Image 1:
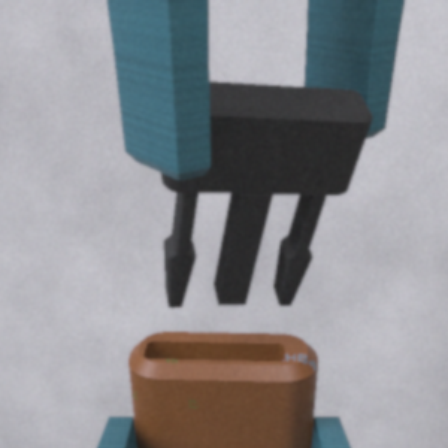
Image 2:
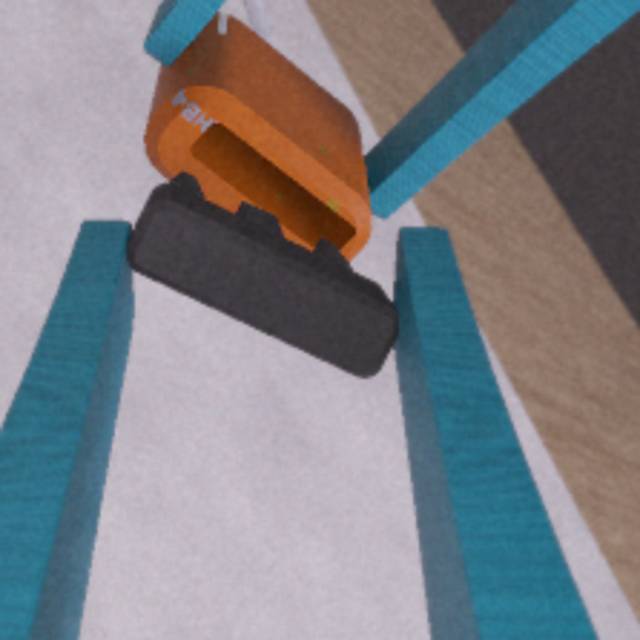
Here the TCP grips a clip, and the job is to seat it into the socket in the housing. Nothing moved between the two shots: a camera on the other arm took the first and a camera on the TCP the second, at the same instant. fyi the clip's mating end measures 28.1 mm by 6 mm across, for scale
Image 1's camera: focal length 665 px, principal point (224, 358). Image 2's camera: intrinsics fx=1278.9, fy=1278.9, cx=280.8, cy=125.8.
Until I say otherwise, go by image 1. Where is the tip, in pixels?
(229, 296)
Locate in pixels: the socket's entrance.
(214, 351)
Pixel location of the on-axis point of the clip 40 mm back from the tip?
(268, 114)
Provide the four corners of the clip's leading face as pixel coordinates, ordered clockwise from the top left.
(164, 286), (285, 285), (292, 305), (168, 308)
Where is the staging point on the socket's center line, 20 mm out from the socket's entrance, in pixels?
(213, 262)
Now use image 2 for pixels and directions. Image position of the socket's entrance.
(274, 191)
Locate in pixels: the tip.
(250, 226)
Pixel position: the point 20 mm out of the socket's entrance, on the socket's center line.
(273, 258)
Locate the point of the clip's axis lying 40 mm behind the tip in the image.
(264, 286)
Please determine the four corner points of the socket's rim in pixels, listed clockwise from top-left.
(216, 119), (359, 230), (329, 260), (185, 151)
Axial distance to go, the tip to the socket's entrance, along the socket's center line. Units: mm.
12 mm
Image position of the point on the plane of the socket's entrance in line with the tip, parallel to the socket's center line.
(252, 188)
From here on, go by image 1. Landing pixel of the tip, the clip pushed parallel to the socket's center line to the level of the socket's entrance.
(229, 347)
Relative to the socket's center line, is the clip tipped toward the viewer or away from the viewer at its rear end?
toward
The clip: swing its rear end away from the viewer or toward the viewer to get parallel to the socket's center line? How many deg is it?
away, 17.8°
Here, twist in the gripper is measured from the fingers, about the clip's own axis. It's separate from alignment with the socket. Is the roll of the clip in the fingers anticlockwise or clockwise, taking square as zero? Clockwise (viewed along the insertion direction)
clockwise
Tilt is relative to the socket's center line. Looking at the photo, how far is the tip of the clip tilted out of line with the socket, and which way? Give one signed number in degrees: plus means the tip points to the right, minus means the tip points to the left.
-8.8°
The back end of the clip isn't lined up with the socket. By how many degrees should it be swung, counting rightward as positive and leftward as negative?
-8.8°
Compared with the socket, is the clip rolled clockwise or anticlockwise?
anticlockwise
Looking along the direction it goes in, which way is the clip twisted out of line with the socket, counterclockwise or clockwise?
It's twisted 13.8° counterclockwise out of line.
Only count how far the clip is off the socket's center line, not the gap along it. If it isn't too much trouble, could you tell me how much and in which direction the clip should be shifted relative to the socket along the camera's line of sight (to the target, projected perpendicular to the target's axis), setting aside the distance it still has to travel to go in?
2 mm toward the camera
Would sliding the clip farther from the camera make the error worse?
Yes
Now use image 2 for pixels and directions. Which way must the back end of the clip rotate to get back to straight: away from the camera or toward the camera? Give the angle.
Away from the camera, 19.6°
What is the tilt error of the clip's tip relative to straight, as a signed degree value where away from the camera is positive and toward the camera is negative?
+19.6°
